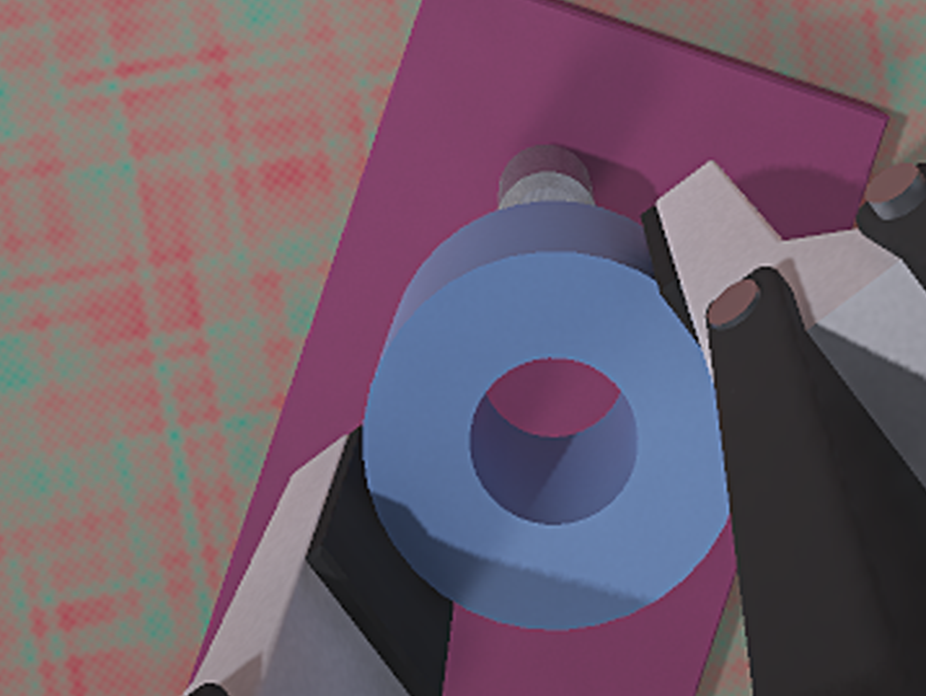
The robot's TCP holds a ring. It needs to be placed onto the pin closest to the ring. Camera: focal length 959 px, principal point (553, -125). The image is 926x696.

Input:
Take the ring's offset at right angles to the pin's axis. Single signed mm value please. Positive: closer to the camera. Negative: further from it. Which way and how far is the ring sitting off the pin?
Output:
-1
